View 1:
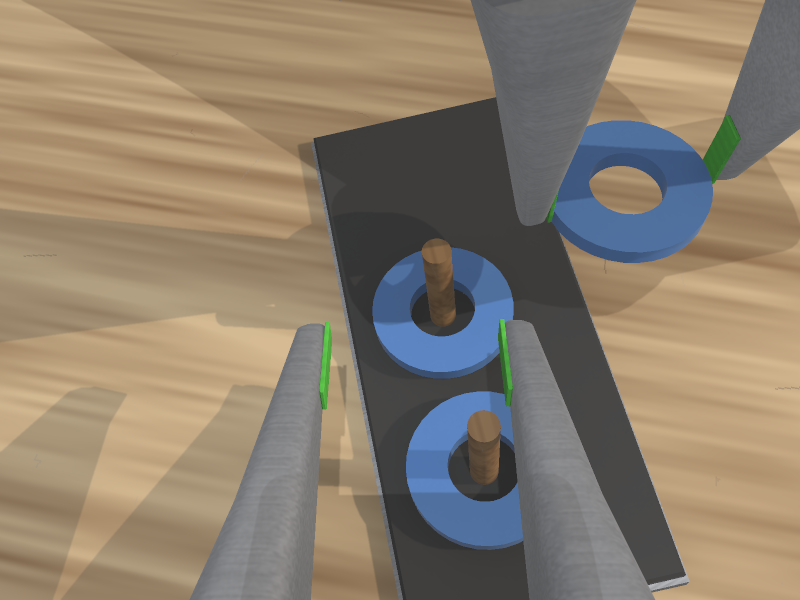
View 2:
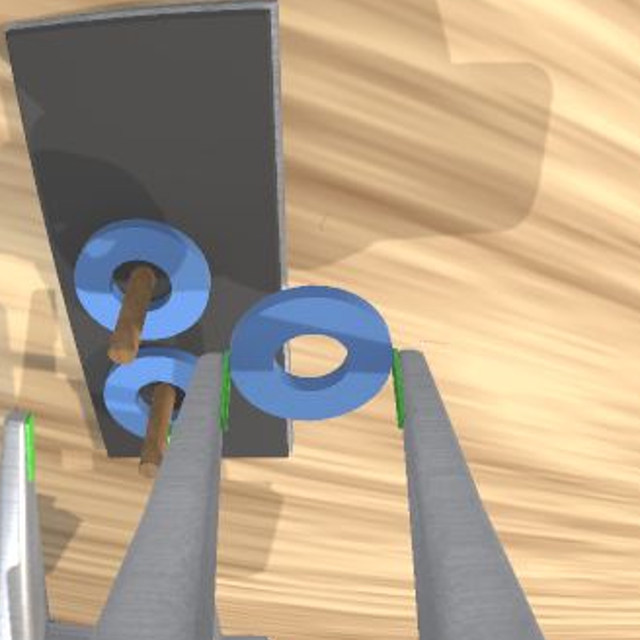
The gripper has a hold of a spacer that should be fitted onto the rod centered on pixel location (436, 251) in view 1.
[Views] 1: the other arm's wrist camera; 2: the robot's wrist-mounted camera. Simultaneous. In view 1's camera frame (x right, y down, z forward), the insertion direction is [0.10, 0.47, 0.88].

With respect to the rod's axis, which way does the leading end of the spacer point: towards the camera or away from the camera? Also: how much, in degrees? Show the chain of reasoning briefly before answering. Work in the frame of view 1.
Leading end at (623,195)
10 mm back along its center line: (633,164)
If it were straight, that would be at (631,165)
The difference has a component of 0.6 px away from the camera
At about 4.09 px/mm, that's 0.6 / 4.09 = 0.1 mm
Its tail end leans asin(0.1 / 10) = 1° that way, so its leading end points towards the camera
Answer: towards, 1°

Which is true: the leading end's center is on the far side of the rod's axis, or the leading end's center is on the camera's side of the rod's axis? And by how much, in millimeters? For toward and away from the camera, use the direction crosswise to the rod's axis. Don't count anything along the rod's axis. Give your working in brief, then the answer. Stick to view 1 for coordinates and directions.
View 1: leading end at (623,195), rod at (436,251)
View 2: leading end at (310,350), rod at (121,354)
Let g be the gap along the axis, d the offset away from view 1's camera, and s the offset to the right in view 1
s ≈ 37.1 mm
In view 1 it looks 7.2 mm out along the axis: 0.53 g + 0.83 d - 0.18 s = 7.2
In view 2 it looks -10.9 mm out along the axis: 0.68 g - 0.73 d - 0.02 s = -10.9
Solving: g = 1.8 mm, d = 15.6 mm
Answer: far side, 15.6 mm

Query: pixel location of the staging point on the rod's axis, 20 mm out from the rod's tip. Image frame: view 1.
(430,193)

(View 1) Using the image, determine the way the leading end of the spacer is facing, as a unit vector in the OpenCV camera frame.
[0.06, 0.48, 0.87]

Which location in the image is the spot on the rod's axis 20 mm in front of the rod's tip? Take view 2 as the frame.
(104,421)

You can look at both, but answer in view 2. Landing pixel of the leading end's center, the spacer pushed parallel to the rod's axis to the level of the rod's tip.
(310,344)

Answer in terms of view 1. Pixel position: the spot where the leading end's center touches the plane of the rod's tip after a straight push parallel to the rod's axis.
(622,200)
